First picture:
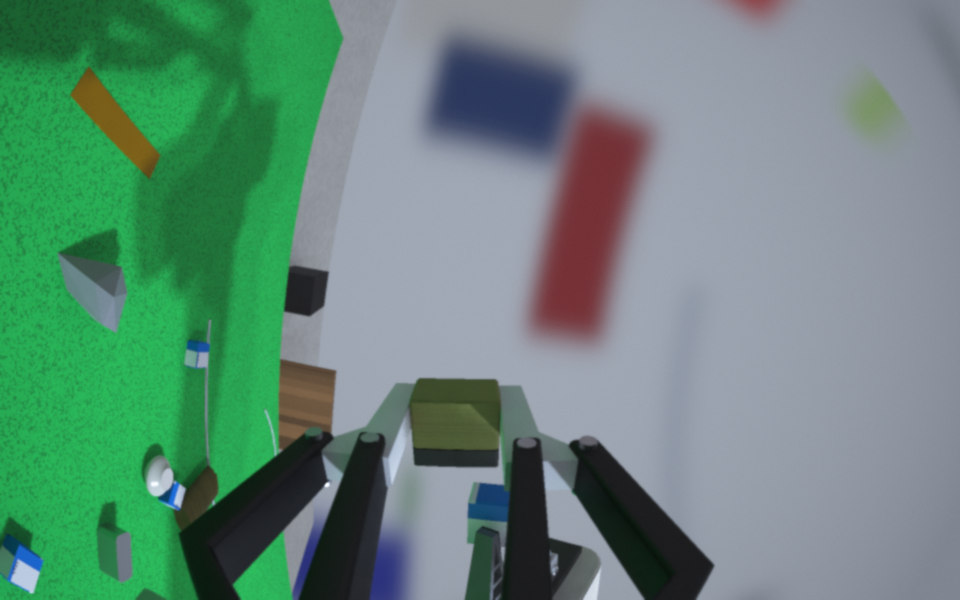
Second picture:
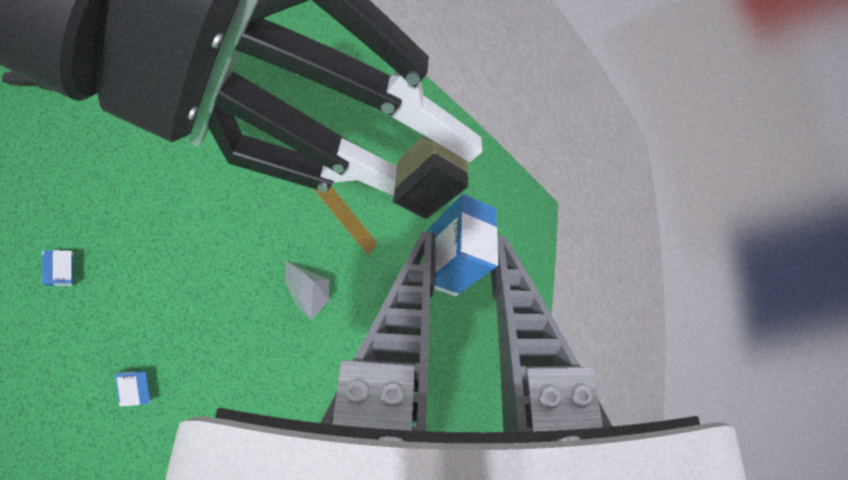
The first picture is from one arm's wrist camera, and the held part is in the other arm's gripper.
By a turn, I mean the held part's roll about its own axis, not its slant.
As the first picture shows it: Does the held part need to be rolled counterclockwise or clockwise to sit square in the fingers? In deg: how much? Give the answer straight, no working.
clockwise, 27°
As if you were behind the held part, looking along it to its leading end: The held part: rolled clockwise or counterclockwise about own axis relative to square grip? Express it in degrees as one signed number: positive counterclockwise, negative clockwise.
-27
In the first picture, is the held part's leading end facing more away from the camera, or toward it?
toward
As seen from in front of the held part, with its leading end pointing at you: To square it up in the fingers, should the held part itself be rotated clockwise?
yes
